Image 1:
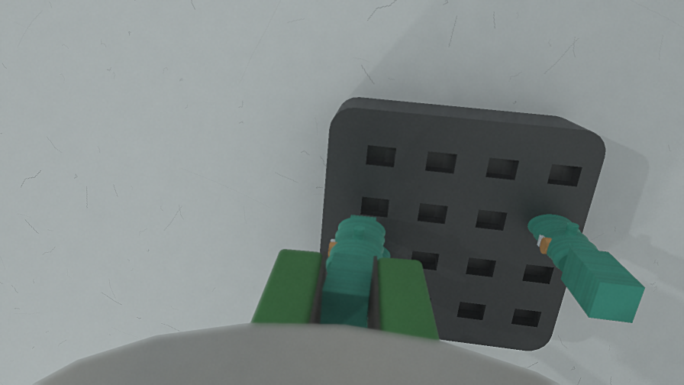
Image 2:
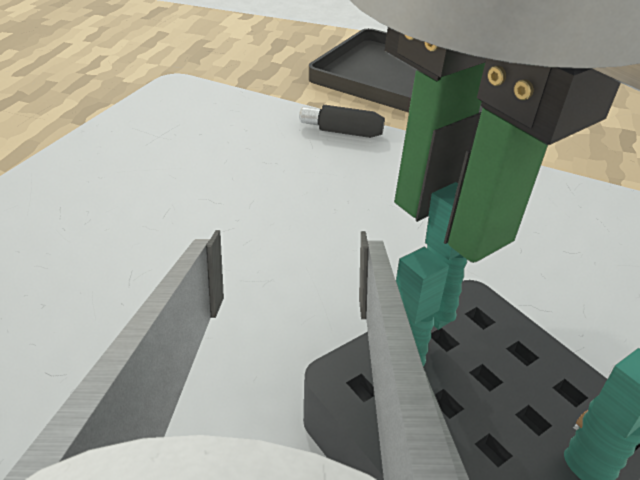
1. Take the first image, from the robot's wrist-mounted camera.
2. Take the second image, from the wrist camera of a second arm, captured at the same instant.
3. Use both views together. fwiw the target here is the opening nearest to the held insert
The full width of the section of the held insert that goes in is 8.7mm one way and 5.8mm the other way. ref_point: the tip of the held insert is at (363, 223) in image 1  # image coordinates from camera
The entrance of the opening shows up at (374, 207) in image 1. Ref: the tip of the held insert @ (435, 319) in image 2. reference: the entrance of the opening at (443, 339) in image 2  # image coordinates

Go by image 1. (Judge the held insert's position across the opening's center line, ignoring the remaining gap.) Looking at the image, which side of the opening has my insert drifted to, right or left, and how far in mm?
Left, 3.7 mm
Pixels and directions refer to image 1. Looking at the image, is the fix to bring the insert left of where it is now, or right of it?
The fix is to bring it right.
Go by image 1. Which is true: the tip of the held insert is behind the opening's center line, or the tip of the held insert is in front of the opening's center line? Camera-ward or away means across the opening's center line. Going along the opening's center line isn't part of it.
Behind
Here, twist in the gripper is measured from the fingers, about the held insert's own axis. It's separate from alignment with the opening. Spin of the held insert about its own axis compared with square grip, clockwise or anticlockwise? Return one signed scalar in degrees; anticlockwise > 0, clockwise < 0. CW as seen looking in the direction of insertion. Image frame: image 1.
0
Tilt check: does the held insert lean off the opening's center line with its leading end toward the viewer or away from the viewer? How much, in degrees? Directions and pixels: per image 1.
0 degrees
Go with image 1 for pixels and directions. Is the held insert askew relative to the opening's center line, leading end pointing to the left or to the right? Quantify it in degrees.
2 degrees right
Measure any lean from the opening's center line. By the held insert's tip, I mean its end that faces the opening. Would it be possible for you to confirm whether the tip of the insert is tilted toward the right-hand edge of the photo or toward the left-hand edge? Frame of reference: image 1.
It is tilted toward the right-hand edge.
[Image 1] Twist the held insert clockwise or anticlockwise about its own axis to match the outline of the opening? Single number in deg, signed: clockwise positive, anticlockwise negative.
1
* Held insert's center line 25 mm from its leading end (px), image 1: (355, 256)
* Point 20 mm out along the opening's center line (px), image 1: (373, 229)
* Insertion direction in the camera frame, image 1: [0.10, -0.33, 0.94]
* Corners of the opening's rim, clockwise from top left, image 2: (427, 335), (441, 327), (460, 343), (446, 352)
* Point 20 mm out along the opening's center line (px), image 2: (453, 301)
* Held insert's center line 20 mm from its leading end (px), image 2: (442, 277)
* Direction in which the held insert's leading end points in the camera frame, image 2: [-0.01, 0.78, 0.62]
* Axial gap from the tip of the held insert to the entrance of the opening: 9.2 mm
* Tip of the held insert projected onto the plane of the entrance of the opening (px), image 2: (431, 336)
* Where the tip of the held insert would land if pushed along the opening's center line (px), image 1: (364, 213)
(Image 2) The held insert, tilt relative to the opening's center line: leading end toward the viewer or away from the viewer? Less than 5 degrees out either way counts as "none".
none
